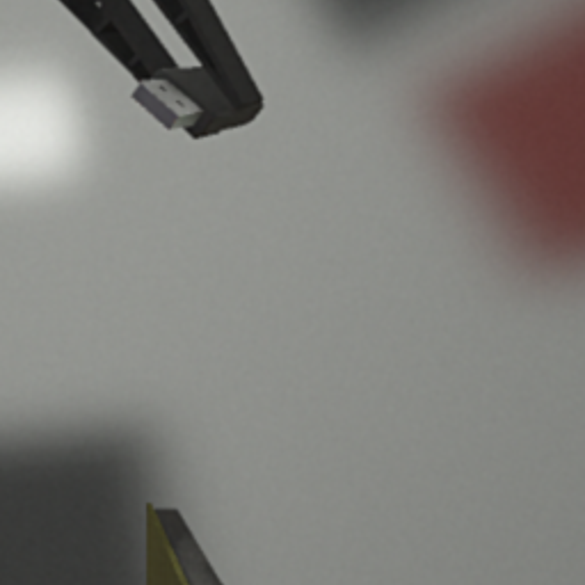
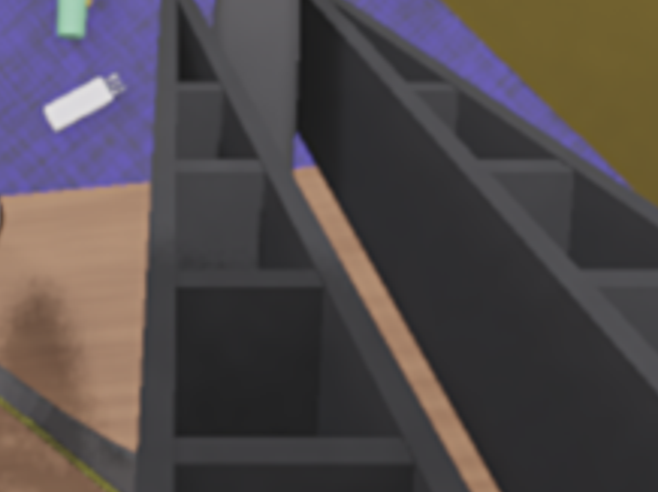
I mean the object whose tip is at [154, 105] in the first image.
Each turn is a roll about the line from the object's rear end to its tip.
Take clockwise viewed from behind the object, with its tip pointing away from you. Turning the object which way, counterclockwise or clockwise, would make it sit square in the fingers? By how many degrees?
counterclockwise, 14°

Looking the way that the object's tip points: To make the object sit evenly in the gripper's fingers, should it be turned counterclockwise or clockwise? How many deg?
counterclockwise, 14°

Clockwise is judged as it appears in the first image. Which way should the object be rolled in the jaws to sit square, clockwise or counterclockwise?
clockwise

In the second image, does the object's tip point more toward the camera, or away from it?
away

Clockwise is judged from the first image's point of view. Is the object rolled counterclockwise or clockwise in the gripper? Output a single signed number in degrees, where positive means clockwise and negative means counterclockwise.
-14
